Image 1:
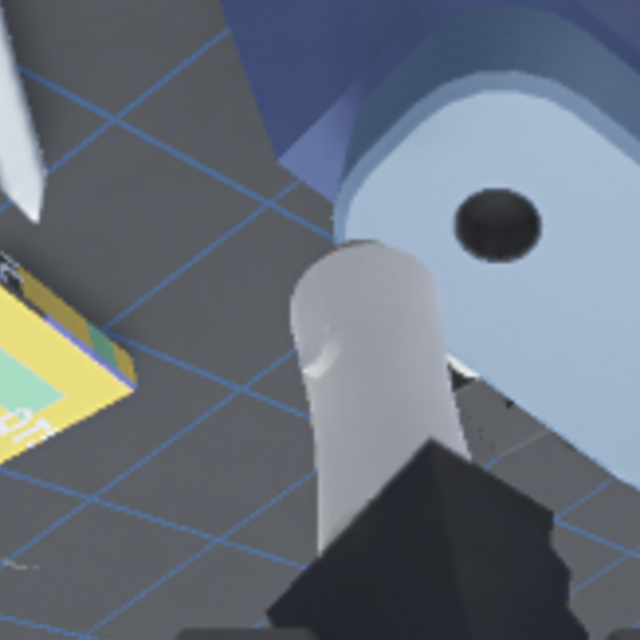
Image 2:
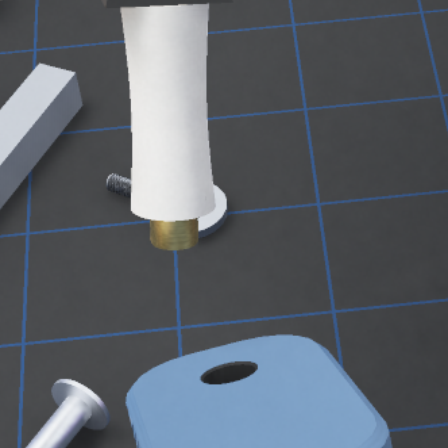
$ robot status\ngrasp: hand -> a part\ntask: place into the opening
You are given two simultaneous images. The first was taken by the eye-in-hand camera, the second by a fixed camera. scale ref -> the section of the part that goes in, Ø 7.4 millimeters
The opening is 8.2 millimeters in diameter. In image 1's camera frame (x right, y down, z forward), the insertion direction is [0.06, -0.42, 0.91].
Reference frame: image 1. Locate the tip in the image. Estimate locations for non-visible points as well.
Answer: x=359, y=272

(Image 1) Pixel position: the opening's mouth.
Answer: x=497, y=226

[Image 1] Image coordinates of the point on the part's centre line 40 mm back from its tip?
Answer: x=414, y=586

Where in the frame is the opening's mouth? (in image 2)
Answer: x=229, y=372

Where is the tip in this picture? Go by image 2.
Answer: x=174, y=242

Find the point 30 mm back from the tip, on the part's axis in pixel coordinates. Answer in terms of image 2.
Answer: x=166, y=49

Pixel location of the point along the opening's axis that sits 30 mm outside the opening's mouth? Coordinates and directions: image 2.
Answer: x=185, y=181

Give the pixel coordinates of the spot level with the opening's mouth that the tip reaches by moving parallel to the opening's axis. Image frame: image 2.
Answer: x=200, y=351

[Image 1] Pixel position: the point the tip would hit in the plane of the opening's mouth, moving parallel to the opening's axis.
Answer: x=379, y=163

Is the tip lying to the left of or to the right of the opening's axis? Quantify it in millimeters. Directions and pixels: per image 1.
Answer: left, 12.3 mm

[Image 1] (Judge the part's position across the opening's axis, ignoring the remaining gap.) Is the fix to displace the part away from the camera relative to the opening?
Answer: Yes

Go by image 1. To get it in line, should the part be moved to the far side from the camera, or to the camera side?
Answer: To the far side from the camera, 5.5 mm.

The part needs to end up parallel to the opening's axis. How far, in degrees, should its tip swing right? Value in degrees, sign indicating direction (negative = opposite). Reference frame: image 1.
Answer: +11.3

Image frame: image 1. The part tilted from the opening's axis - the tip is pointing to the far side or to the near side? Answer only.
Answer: far side

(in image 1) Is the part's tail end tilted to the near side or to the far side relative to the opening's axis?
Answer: near side

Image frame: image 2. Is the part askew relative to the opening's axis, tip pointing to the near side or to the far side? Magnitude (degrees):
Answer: far side, 6.4°

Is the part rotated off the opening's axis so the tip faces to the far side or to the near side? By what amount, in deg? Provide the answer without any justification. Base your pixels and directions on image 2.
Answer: far side, 6.4°

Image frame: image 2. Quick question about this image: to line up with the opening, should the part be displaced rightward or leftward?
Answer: It should be displaced rightward.

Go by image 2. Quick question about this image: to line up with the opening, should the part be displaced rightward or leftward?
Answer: It should be displaced rightward.
